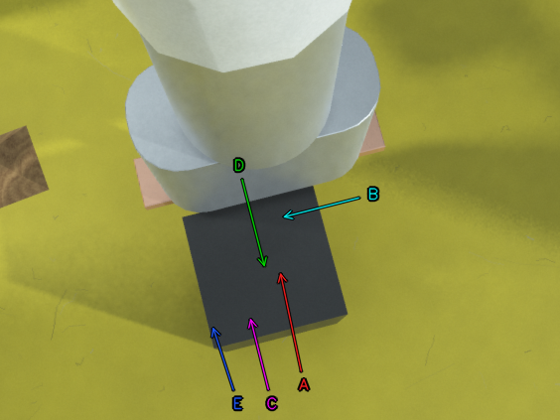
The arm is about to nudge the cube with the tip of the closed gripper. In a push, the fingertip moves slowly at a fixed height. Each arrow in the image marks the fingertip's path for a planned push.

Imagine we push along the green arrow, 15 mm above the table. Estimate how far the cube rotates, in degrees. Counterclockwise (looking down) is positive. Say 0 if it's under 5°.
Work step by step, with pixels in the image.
The push goes from (242, 179) to (264, 265).
In the image, it goes mostly down.
The center of mass is at (265, 274). Projected to the push's height, it's at (266, 279).
The push's line passes through the center of mass.
Pushing down, through the center of mass, slides it with almost no turn.
Answer: 0
